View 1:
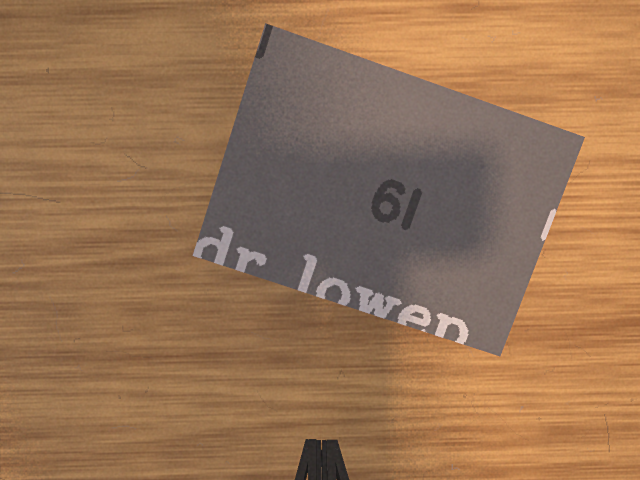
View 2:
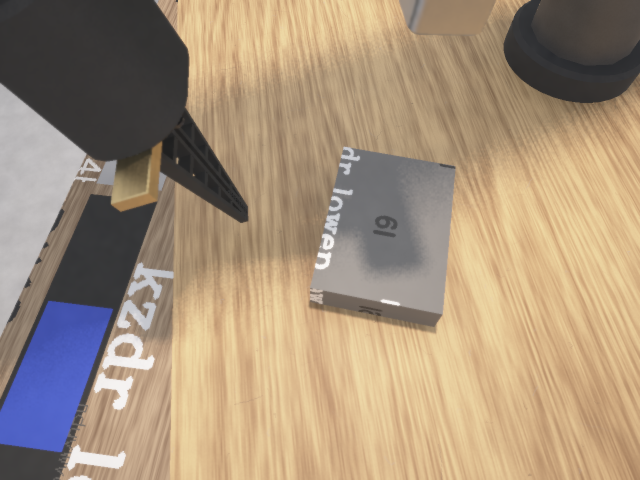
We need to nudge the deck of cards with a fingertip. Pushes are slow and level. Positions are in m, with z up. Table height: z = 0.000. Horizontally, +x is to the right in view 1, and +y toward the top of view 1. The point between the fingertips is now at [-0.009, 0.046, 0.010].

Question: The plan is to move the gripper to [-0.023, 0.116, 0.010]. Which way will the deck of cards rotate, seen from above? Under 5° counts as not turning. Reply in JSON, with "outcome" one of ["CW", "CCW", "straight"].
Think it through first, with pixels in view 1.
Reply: The push goes from [321, 444] to [273, 211].
In view 1, it goes mostly up.
The center of mass is at [382, 197].
The push's line passes left of the center of mass.
Pushing up, left of the center of mass, turns it clockwise.
Answer: {"outcome": "CW"}

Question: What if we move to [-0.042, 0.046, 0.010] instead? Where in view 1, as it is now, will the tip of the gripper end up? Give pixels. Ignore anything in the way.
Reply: [211, 445]

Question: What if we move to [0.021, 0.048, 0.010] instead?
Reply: [422, 438]
